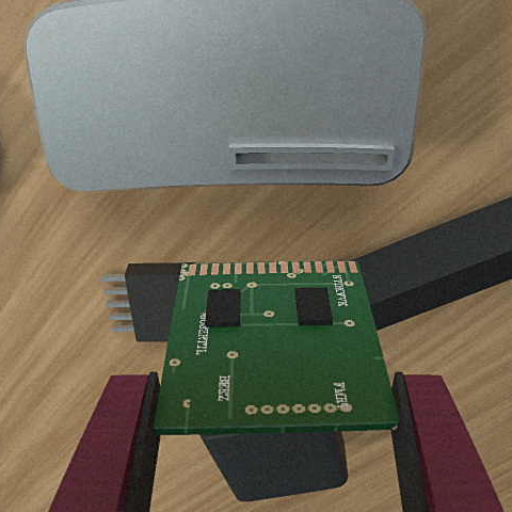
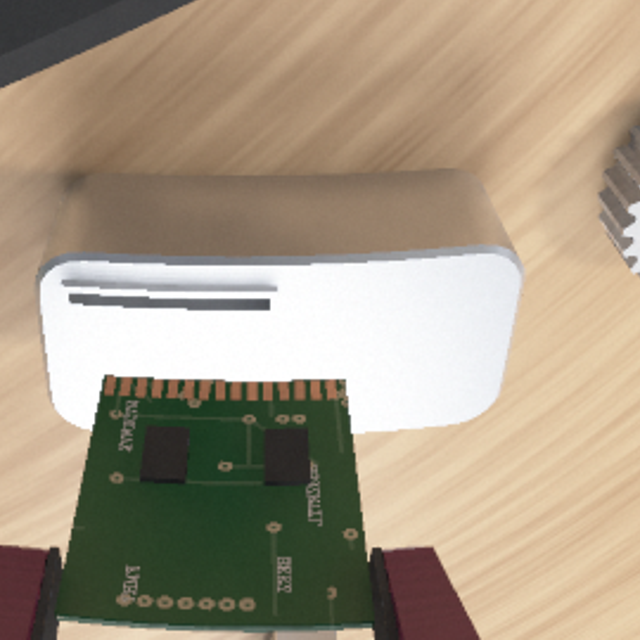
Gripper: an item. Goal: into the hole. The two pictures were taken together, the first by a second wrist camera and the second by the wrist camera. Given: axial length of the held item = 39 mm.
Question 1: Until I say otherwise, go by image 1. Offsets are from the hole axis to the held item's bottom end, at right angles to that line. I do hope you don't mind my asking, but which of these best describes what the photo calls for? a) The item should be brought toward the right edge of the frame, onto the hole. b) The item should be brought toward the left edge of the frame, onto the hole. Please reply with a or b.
a
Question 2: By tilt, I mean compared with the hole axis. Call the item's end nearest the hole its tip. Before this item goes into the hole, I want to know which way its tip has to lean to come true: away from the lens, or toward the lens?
Toward the lens
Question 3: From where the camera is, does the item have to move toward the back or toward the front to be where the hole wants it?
front
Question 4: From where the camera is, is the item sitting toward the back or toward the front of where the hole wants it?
back
